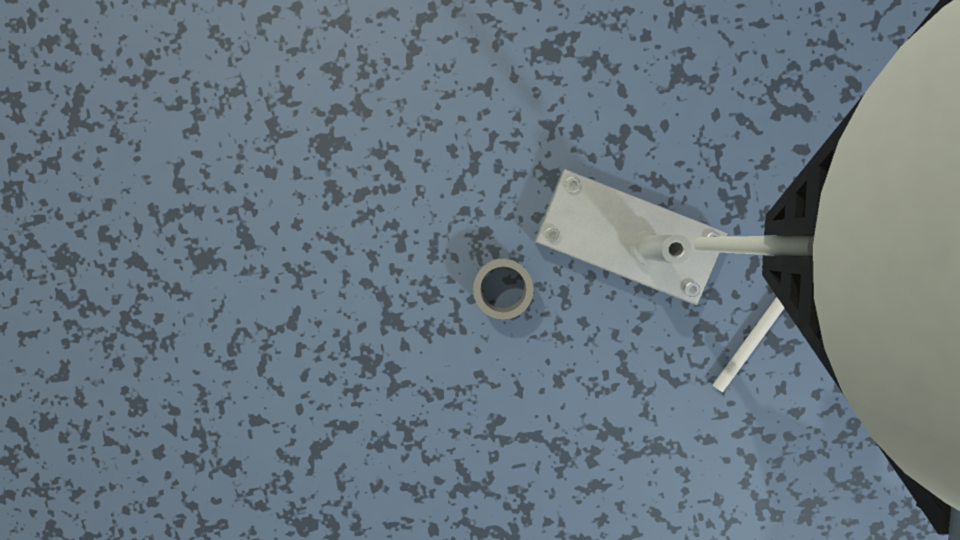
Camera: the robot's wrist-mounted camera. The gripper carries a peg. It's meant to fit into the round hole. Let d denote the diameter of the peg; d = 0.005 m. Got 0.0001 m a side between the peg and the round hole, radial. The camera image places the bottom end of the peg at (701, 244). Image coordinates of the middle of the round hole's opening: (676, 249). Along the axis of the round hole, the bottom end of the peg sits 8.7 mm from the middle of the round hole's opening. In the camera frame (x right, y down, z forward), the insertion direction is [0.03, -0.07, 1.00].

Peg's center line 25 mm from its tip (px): (741, 244)

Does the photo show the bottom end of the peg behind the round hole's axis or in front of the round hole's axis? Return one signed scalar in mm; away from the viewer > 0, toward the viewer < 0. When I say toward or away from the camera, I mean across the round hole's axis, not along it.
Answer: 4.7

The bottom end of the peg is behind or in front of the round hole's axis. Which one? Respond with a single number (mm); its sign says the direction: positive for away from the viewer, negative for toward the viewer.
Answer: 4.7
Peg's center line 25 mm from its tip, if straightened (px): (741, 244)
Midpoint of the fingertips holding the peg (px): (775, 245)
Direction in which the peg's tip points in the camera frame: [0.03, -0.07, 1.00]
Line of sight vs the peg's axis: 25°
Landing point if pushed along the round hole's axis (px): (690, 244)
